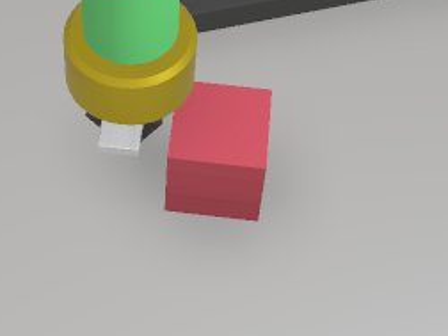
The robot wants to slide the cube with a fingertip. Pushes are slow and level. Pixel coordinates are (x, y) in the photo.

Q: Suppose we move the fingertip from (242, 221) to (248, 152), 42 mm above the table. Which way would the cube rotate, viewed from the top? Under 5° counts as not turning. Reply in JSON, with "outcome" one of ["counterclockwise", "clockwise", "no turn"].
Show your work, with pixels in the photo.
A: In the photo, it goes mostly up.
The center of mass is at (218, 150). Projected to the push's height, it's at (220, 129).
The push's line passes right of the center of mass.
Pushing up, right of the center of mass, turns it counterclockwise.
Answer: {"outcome": "counterclockwise"}
